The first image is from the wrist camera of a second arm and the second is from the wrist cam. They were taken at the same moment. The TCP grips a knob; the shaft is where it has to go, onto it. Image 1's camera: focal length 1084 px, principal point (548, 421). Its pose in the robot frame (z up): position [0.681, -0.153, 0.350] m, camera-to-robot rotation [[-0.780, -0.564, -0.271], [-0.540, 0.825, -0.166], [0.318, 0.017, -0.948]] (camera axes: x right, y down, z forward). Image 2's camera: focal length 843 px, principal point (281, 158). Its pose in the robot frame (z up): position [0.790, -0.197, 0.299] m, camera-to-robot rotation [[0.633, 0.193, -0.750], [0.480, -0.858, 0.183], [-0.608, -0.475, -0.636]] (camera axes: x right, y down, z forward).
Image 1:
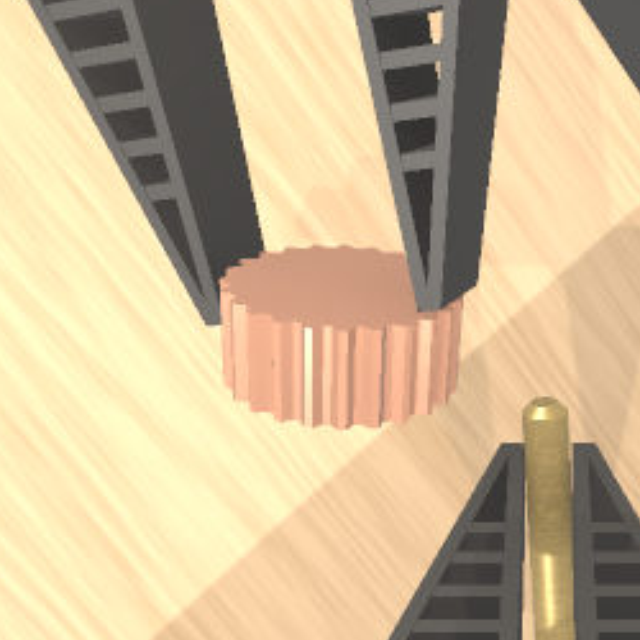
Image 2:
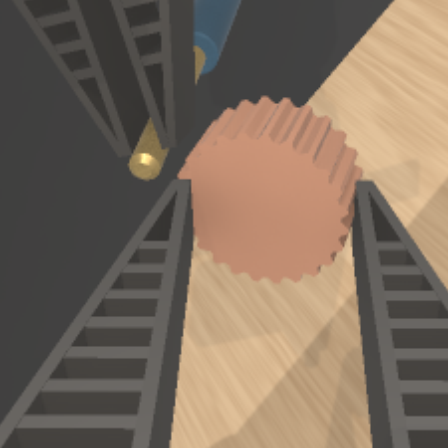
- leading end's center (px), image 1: (342, 375)
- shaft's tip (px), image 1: (544, 401)
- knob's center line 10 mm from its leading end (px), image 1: (343, 311)
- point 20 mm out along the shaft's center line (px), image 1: (537, 263)
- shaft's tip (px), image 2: (142, 170)
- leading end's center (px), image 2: (280, 172)
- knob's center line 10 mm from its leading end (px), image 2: (266, 199)
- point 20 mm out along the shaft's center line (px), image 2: (116, 230)
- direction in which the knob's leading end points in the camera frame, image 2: [0.27, -0.50, 0.82]
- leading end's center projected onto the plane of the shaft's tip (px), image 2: (282, 162)
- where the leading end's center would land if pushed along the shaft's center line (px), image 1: (345, 398)
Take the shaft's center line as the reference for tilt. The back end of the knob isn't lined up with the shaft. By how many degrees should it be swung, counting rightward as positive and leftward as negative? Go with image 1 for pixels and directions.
-7.6°
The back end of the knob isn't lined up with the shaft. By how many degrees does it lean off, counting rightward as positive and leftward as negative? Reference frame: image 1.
+7.6°
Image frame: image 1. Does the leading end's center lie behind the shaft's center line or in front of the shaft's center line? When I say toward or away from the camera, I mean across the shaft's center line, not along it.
behind
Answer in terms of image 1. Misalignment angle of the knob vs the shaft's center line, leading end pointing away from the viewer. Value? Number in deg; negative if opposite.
5.5
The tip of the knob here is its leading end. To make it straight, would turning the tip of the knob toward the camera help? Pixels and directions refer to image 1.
Yes
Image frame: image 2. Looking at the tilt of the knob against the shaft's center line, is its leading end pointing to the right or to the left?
right
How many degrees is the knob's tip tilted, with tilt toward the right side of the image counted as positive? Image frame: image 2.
9.4°
